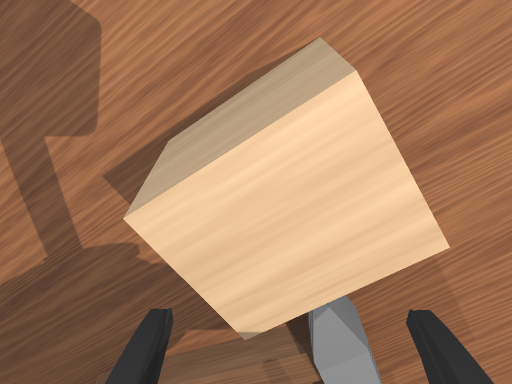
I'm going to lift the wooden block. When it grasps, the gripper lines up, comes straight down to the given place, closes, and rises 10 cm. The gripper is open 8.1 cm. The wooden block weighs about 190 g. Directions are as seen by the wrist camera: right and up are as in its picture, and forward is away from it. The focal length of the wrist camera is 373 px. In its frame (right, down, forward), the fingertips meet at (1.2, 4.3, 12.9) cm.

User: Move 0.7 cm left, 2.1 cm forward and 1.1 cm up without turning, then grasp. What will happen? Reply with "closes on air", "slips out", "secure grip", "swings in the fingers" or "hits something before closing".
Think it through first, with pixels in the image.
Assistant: Open fingertips: (167, 271) and (369, 271)
Their height above the table: 4.1 cm
Way in: clear.
The fingers overlap it by 2.3 cm from their tips.
They meet a corner or a slope.
That's too steep for friction to hold.
Answer: slips out
